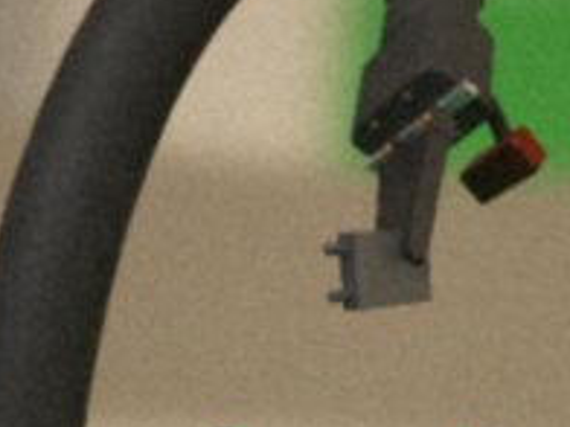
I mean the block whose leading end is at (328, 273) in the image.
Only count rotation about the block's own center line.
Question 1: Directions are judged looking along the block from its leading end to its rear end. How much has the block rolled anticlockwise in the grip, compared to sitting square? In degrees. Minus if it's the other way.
-20

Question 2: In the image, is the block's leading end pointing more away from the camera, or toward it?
toward
